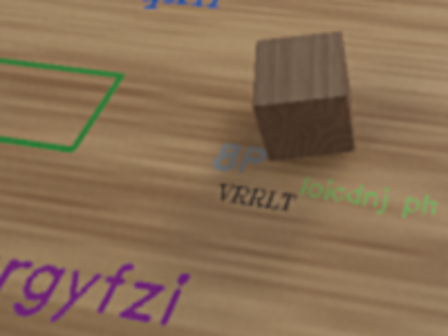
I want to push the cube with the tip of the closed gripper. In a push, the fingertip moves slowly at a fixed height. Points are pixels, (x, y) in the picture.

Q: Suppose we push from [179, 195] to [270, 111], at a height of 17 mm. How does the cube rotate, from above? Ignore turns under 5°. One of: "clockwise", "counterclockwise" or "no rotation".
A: no rotation
